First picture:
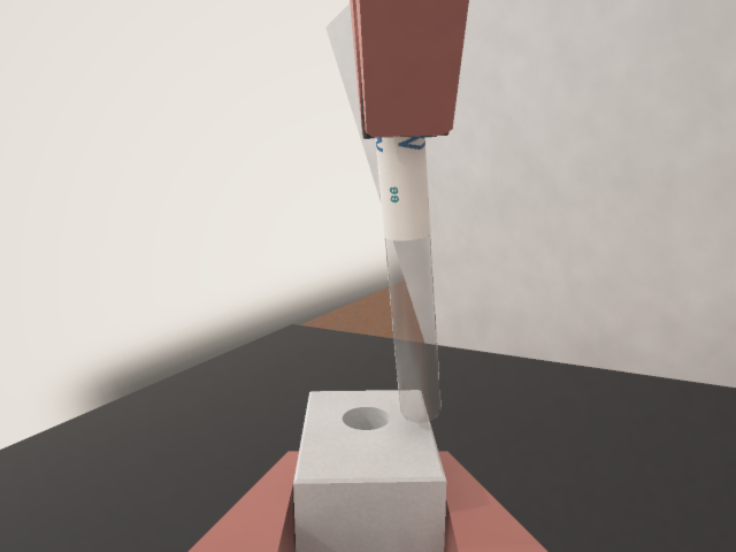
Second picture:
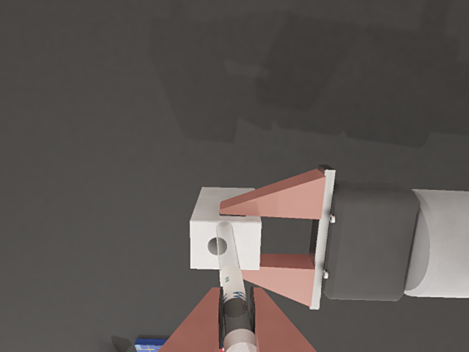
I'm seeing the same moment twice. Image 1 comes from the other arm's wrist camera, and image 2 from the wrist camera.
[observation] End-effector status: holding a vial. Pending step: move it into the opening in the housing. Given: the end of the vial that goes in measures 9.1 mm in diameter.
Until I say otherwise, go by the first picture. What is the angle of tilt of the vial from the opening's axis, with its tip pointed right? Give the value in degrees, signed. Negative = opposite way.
5
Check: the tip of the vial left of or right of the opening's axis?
Right
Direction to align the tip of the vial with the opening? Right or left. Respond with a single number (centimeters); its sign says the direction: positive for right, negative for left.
-1.23
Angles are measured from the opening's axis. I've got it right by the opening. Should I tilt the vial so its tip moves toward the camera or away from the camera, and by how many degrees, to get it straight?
Tip toward the camera, 6°
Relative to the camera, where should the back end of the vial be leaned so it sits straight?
Away from the camera
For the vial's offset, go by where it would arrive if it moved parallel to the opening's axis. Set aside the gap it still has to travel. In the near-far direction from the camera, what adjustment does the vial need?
Move it farther from the camera.
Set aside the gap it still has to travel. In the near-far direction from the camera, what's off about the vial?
It's too near the camera.
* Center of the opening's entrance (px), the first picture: [366, 418]
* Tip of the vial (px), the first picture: [420, 411]
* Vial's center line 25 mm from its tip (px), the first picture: [413, 307]
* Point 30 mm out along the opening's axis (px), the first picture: [365, 291]
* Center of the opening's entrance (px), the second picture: [217, 246]
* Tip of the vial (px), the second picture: [224, 228]
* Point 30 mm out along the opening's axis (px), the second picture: [213, 274]
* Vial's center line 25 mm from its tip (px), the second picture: [227, 253]
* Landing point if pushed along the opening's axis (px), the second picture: [224, 225]
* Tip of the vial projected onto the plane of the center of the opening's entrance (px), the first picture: [420, 425]
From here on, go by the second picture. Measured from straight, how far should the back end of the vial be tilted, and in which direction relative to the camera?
5°, toward the camera
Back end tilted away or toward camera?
away
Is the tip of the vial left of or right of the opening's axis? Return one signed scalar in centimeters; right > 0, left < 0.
0.27
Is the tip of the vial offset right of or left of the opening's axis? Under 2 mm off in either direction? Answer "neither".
Right
